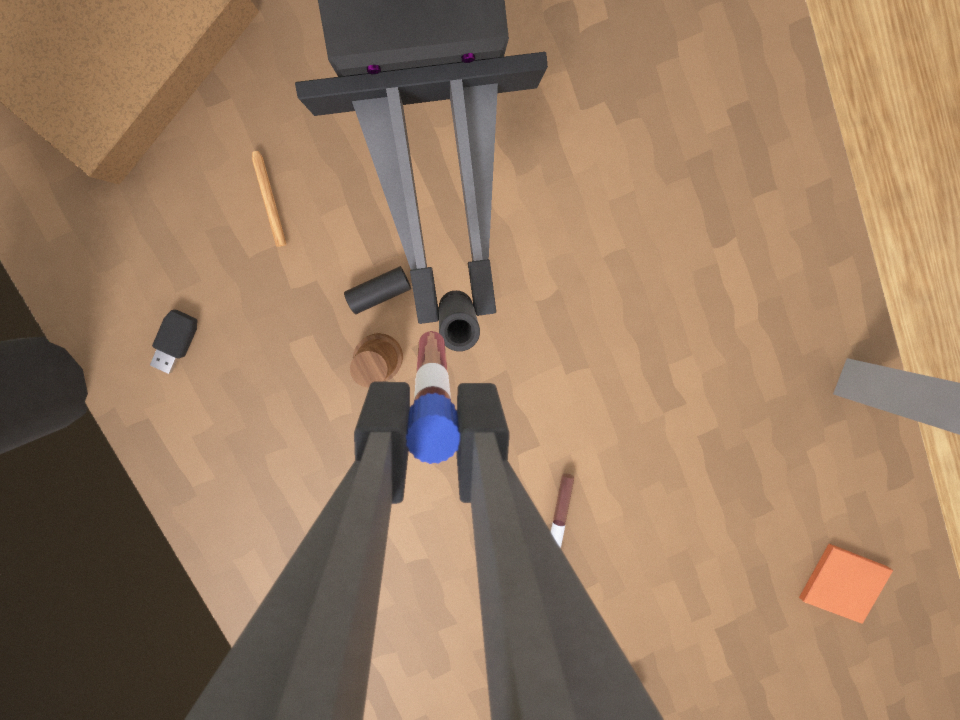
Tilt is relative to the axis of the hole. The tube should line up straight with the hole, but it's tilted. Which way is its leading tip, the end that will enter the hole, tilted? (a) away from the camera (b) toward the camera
a
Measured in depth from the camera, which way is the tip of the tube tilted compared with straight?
Away from the camera
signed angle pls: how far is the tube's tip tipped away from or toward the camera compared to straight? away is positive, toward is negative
+2°
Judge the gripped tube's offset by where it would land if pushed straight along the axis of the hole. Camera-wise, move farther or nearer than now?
Farther
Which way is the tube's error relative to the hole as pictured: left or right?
Left
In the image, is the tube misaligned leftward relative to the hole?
Yes
